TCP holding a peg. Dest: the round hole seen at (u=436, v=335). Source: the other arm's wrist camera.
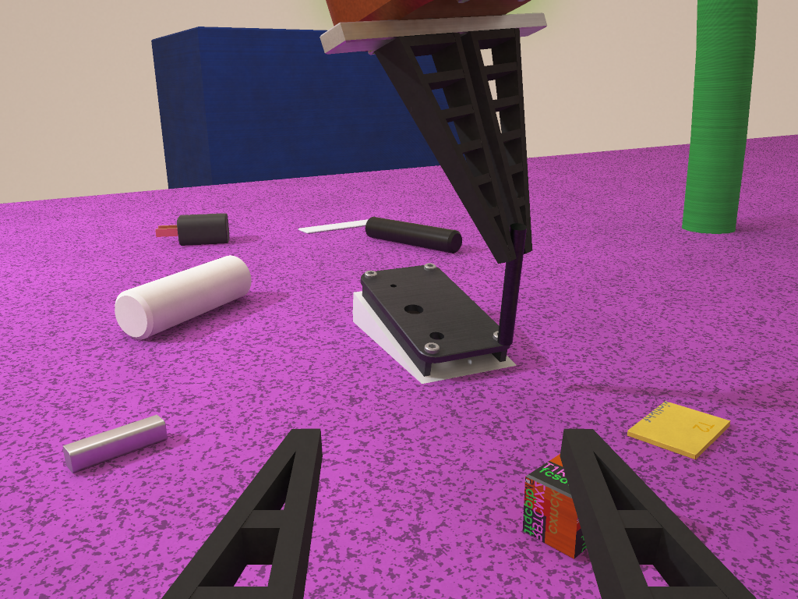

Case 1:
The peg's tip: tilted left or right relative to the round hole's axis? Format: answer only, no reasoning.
Right

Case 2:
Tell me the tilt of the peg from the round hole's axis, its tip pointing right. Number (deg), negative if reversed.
2

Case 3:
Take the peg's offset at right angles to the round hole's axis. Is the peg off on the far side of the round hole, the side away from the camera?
No

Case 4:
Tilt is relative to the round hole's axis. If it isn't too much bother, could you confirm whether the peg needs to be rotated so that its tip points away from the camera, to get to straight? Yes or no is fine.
No

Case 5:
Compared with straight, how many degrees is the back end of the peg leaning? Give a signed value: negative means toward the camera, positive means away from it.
-4°

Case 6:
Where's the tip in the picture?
(505, 341)

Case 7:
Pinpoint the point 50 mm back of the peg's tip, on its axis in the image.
(518, 228)

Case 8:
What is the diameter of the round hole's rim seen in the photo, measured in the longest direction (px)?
15 px

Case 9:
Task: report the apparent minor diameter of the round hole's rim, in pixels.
8 px

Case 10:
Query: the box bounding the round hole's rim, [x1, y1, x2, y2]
[429, 332, 444, 339]

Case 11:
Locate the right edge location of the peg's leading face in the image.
(512, 342)

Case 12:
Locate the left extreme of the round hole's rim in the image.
(429, 334)

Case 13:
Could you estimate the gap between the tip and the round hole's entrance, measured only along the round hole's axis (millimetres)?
12 mm

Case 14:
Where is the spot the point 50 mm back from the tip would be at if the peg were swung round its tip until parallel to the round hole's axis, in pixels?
(523, 225)

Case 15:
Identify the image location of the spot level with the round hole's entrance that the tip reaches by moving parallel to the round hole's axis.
(501, 365)
